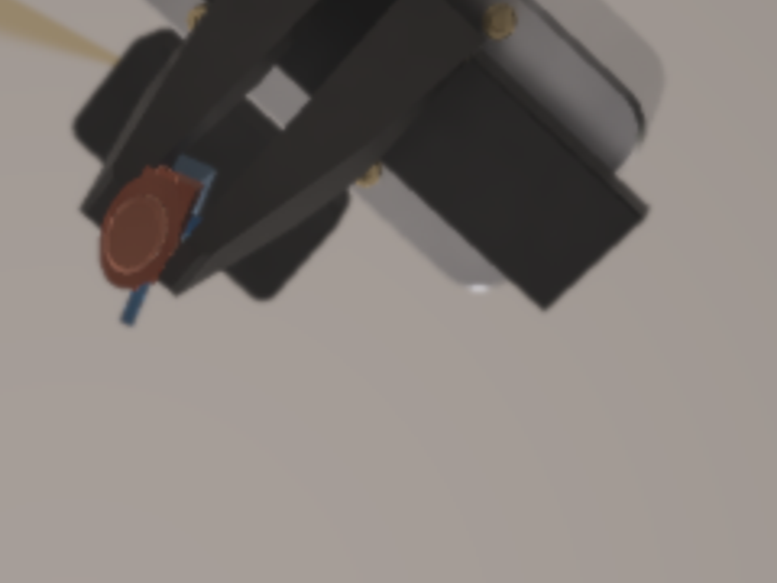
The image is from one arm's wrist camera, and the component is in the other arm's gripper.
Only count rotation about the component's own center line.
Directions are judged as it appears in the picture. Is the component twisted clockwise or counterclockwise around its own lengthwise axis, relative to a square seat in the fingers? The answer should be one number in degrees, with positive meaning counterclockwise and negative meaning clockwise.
18
